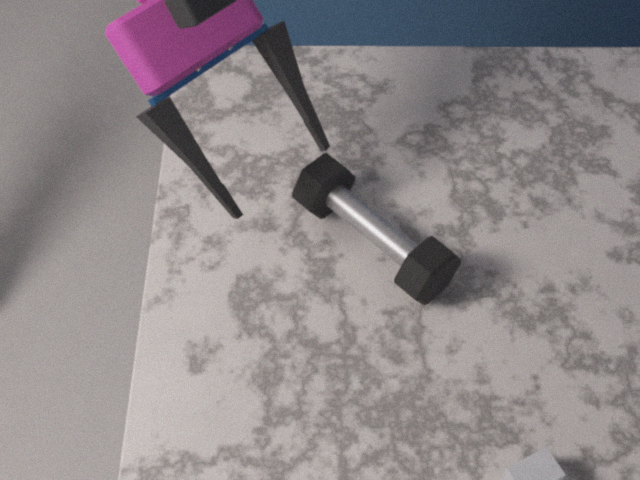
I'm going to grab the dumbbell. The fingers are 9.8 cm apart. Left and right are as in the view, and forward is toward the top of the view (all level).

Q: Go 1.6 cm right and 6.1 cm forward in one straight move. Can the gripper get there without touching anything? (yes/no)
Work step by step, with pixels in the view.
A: Path of the gripper's tip: [283, 182] to [303, 129]
Height above the table: 8.0 cm to 8.0 cm
Nothing is in the way.
Answer: yes
